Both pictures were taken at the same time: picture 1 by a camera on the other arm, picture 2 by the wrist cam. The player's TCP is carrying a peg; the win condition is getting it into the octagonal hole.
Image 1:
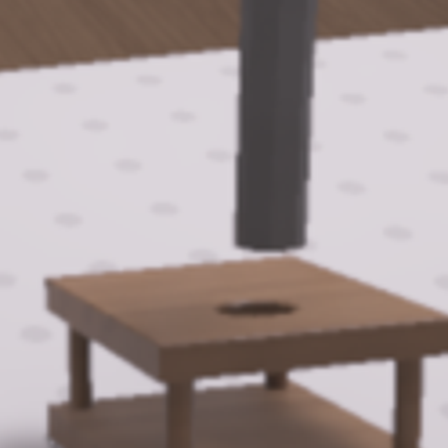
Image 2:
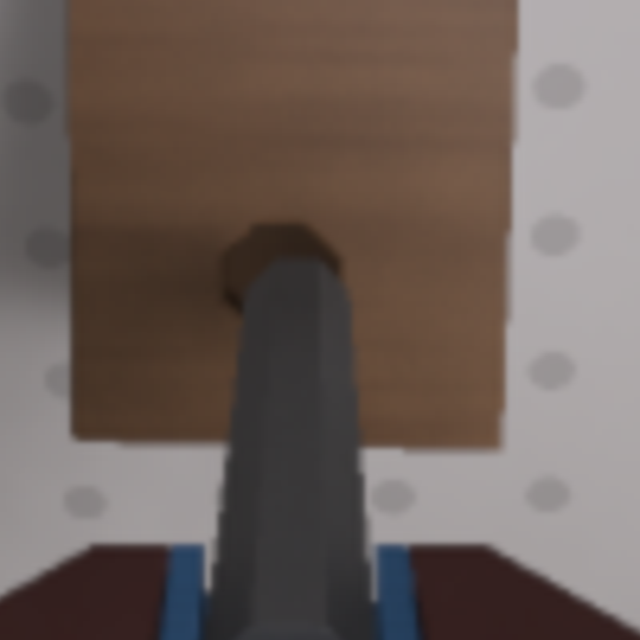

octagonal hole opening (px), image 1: (256, 308)
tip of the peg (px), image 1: (269, 247)
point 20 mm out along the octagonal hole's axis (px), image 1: (258, 194)
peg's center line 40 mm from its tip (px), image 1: (278, 11)
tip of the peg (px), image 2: (297, 308)
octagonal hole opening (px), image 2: (281, 280)
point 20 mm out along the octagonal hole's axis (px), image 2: (274, 332)
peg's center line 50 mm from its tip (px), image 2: (293, 482)
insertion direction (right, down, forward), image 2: [0.03, -0.18, 0.98]
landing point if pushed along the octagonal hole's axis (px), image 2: (300, 282)
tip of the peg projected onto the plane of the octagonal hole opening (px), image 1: (268, 307)
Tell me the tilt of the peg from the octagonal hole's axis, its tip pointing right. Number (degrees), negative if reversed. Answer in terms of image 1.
-1
